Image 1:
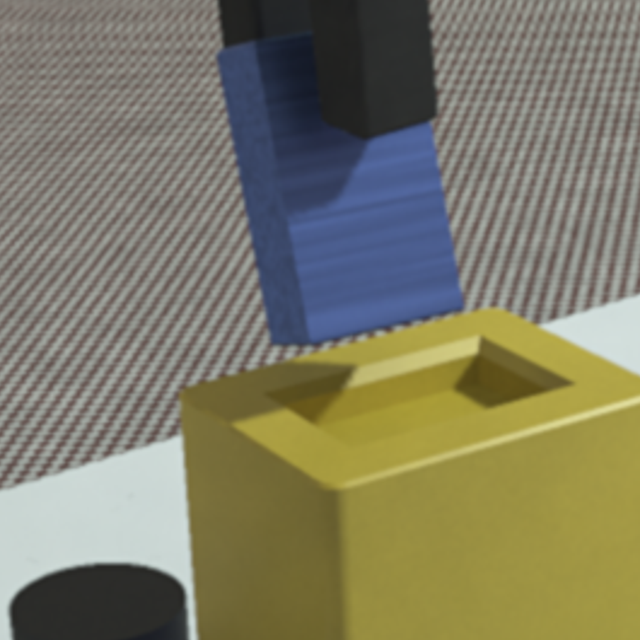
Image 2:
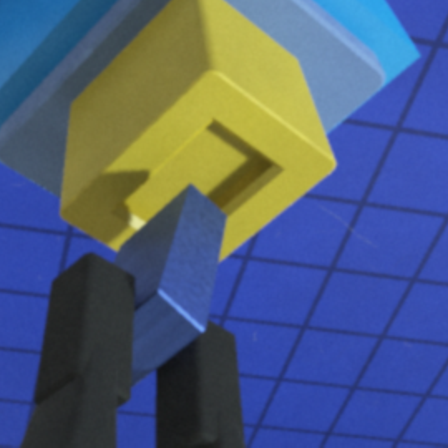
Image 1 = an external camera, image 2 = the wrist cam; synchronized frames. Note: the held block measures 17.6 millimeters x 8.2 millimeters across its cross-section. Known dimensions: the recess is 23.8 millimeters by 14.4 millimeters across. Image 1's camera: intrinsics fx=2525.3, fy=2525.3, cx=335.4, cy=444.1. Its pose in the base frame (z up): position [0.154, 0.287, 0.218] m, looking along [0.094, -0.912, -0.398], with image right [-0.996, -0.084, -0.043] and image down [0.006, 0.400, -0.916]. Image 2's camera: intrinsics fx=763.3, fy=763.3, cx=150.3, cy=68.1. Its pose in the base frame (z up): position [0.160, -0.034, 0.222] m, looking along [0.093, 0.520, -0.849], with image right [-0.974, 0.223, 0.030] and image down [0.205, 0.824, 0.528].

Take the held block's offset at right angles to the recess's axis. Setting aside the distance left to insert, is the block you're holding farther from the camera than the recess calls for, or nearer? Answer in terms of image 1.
Nearer
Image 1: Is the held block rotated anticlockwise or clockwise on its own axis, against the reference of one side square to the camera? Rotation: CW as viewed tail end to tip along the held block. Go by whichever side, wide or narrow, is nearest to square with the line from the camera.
Anticlockwise
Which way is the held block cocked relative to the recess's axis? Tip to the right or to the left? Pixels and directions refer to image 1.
Right
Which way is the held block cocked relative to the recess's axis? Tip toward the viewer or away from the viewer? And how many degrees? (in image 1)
16 degrees toward
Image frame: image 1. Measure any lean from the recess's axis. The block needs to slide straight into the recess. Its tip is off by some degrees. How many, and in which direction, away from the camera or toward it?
16 degrees, toward the camera.
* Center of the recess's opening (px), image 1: [418, 388]
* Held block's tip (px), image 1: [368, 329]
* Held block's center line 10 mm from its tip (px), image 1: [349, 229]
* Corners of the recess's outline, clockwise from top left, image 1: [279, 394], [477, 341], [558, 383], [355, 440]
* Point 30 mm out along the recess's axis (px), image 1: [409, 97]
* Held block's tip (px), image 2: [173, 230]
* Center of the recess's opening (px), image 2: [195, 191]
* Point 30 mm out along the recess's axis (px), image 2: [213, 334]
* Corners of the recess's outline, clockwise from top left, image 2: [119, 211], [212, 126], [274, 170], [180, 249]
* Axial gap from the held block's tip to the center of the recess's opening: 6.9 mm
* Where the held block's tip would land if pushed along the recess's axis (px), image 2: [170, 201]
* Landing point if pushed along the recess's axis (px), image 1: [371, 394]
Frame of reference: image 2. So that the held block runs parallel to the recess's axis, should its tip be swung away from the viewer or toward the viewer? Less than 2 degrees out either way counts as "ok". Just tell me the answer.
Toward
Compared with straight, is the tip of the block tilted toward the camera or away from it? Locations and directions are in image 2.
The tip is tilted 14° away from the camera.
